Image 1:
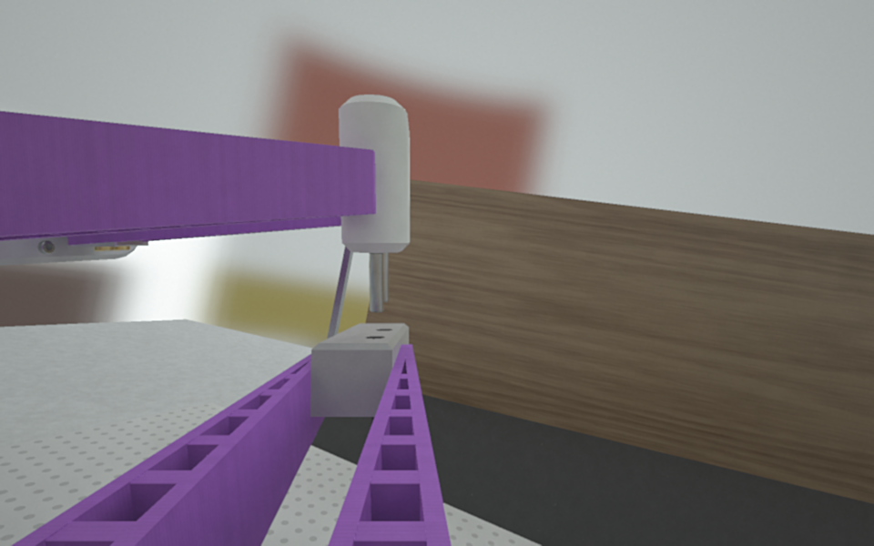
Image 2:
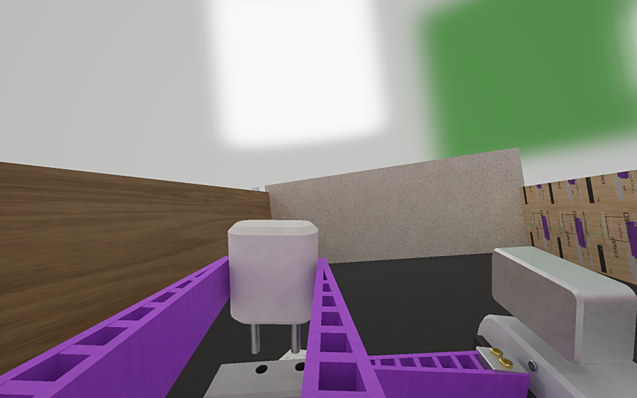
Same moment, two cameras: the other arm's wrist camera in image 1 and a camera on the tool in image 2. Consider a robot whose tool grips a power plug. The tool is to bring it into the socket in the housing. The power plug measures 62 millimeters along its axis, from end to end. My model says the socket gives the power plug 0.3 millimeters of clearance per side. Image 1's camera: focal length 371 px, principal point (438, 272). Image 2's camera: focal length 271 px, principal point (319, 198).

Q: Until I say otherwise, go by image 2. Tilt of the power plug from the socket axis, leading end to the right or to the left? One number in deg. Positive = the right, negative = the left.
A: -6.4

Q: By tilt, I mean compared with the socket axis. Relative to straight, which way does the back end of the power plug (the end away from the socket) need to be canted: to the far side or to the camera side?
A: Far side

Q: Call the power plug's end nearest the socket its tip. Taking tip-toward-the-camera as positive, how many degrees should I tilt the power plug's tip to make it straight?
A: 2.0 degrees

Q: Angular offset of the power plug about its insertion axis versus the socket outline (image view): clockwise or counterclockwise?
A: counterclockwise

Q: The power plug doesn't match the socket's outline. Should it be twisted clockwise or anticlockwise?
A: clockwise

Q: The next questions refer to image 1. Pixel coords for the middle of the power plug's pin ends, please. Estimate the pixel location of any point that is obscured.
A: (380, 306)

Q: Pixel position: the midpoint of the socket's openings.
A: (380, 333)

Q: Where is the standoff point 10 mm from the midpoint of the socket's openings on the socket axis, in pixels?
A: (380, 302)

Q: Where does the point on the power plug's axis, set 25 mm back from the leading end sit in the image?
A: (379, 230)

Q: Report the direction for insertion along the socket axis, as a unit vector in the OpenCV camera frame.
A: [0.00, 1.00, -0.04]

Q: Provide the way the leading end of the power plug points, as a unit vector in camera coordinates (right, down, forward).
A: [0.00, 1.00, 0.08]

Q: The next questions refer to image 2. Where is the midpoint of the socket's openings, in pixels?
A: (281, 367)

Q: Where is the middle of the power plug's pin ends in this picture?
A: (275, 351)

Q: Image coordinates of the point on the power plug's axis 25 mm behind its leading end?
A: (274, 301)

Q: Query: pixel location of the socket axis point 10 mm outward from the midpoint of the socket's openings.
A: (278, 348)

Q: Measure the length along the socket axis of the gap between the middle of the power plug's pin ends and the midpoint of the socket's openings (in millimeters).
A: 8.8 mm

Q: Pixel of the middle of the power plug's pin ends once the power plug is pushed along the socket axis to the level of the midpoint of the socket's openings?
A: (277, 368)

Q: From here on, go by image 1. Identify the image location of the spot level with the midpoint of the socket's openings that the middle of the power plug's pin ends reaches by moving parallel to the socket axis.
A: (380, 332)
